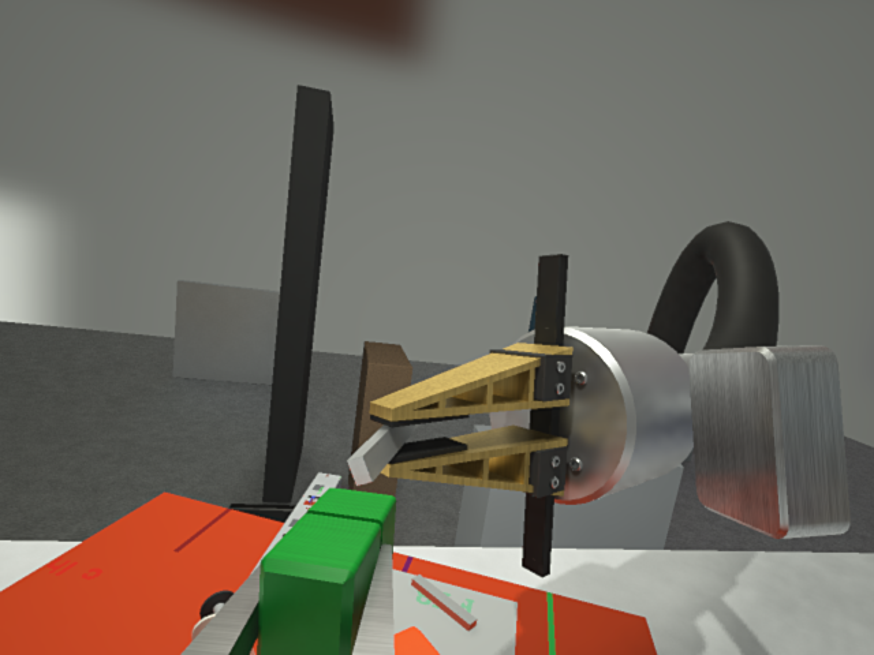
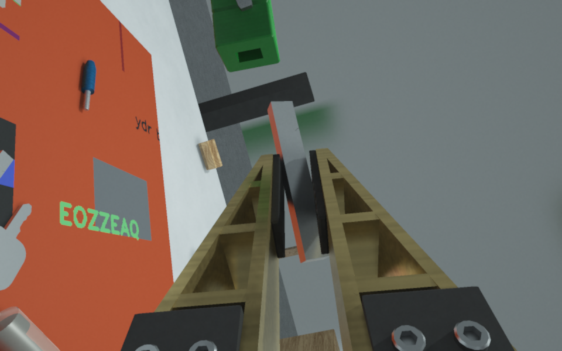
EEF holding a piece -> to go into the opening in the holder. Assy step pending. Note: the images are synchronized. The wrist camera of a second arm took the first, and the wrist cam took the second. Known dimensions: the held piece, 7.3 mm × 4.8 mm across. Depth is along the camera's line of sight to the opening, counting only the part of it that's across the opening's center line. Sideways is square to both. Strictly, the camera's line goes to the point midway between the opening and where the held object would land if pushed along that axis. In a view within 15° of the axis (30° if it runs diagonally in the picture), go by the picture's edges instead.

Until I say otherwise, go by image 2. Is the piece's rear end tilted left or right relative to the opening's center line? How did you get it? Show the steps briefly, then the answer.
Leading end at (279, 105)
50 mm back along its center line: (314, 257)
If it were straight, that would be at (302, 260)
The difference has a component of 11.8 px right
At about 3.49 px/mm, that's 11.8 / 3.49 = 3.4 mm
Its rear end leans asin(3.4 / 50) = 4° that way, so its leading end points left
=> right

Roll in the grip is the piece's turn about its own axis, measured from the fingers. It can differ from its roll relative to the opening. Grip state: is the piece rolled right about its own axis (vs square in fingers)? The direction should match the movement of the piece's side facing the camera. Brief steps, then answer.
Across its leading end, its midline runs from (269, 105) to (290, 105)
Square in the fingers, that would run from (268, 107) to (290, 102)
So it's rolled about 21° right
=> yes

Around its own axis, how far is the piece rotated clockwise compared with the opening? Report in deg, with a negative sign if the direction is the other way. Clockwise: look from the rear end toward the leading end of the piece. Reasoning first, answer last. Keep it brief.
Across its leading end, its midline runs from (269, 105) to (290, 105)
Matched to the opening, that would run from (268, 108) to (290, 102)
So it's rolled about 24° clockwise
=> +24

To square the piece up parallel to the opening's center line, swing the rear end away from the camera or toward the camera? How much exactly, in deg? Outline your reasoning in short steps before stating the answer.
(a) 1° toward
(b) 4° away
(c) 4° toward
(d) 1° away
If it were straight, the piece would be seen about 64° from end-on
It's seen about 60° from end-on
Its rear end leans 64 - 60 = 4° toward the camera, so its leading end points away from the camera
=> b

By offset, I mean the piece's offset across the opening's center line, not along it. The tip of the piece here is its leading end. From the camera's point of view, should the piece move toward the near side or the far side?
Toward the near side.

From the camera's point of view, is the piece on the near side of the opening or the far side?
The far side.
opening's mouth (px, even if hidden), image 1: (359, 530)
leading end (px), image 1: (359, 471)
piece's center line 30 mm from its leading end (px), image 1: (395, 432)
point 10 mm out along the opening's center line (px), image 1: (371, 511)
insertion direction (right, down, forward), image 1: [-0.14, 0.08, -0.99]
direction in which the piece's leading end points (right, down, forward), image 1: [-0.23, 0.15, -0.96]
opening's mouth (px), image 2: (249, 55)
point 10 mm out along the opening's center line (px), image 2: (252, 82)
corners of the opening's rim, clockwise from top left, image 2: (234, 52), (260, 47), (263, 58), (239, 62)
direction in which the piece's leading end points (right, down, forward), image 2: [-0.20, -0.92, 0.34]
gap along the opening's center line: 16.6 mm
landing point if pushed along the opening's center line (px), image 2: (273, 60)
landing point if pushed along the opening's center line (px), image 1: (337, 497)
